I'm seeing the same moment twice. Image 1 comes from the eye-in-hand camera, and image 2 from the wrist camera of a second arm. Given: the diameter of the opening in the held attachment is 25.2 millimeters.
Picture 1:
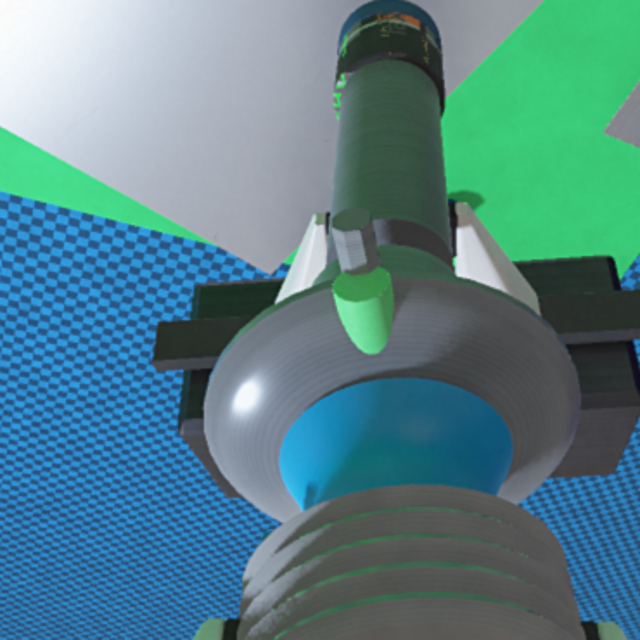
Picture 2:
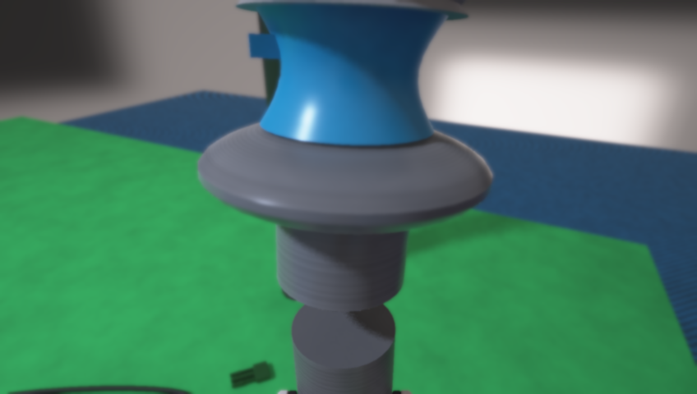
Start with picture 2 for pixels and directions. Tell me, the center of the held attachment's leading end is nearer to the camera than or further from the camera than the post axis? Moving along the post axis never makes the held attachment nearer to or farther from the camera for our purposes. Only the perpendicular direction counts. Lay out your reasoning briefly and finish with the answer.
Picture 2: leading end at (340, 272), post at (343, 325)
Picture 1: leading end at (386, 308), post at (389, 267)
Let g be the gap along the axis, d the offset away from picture 2's camera, and s the offset to the right in picture 2
s ≈ -0.3 mm
In picture 2 it looks 11.5 mm out along the axis: 0.71 g + 0.7 d = 11.5
In picture 1 it looks 7.4 mm out along the axis: 0.68 g - 0.73 d - 0.08 s = 7.4
Solving: g = 13.6 mm, d = 2.6 mm
So: Further
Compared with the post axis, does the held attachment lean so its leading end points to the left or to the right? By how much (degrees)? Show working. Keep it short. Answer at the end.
Leading end at (340, 272)
50 mm back along its center line: (350, 40)
If it were straight, that would be at (334, 41)
The difference has a component of 16.7 px to the right
At about 5.54 px/mm, that's 16.7 / 5.54 = 3.0 mm
Its rear end leans asin(3.0 / 50) = 3° that way, so its leading end points to the left
So: Left, 3°
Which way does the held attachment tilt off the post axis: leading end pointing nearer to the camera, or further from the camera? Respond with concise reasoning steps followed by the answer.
If it were straight, the held attachment would be seen about 53° from end-on
It's seen about 58° from end-on
Its rear end leans 58 - 53 = 5° further from the camera, so its leading end points nearer to the camera
So: Nearer
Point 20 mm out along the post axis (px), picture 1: (389, 345)
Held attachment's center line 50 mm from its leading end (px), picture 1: (403, 557)
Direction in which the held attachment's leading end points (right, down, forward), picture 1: [-0.06, -0.56, 0.83]
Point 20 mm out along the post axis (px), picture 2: (341, 256)
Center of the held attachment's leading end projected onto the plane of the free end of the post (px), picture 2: (341, 317)
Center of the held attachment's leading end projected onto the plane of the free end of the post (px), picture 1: (386, 258)
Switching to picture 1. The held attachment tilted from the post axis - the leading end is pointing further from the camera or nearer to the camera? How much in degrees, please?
Further, 5°
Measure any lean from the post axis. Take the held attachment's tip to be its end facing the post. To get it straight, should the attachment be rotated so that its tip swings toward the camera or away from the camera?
Toward the camera
